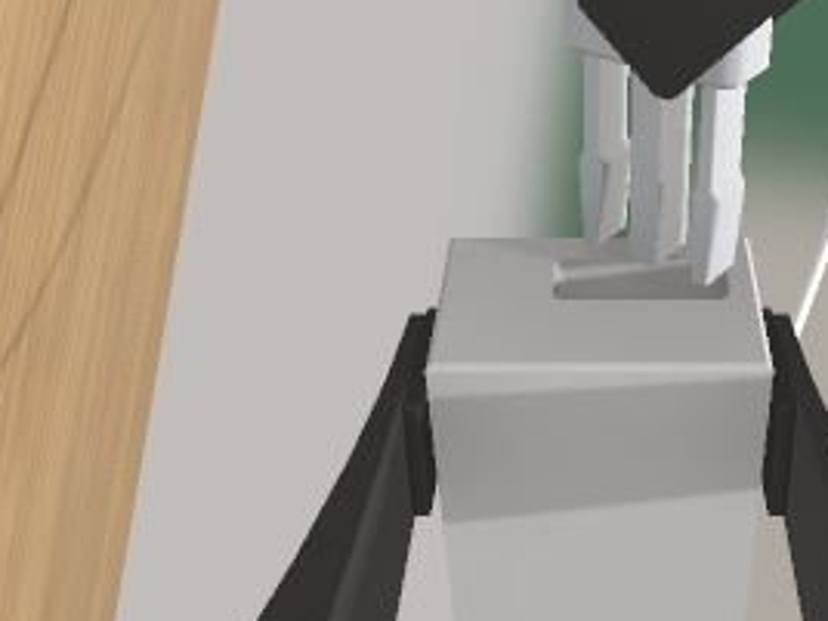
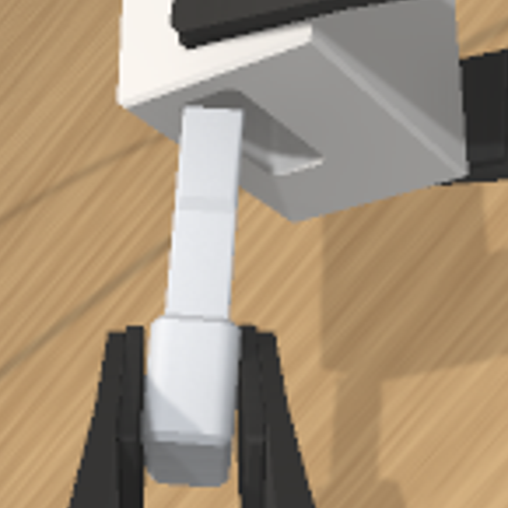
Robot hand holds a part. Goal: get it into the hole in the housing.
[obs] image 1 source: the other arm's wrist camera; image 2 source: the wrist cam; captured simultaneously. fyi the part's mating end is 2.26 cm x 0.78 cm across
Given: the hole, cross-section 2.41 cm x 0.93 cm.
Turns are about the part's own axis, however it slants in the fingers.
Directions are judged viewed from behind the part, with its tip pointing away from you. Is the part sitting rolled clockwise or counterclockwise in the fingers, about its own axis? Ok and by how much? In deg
0 degrees
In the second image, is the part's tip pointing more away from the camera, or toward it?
away
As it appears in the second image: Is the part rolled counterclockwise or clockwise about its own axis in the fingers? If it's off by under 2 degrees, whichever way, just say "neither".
neither
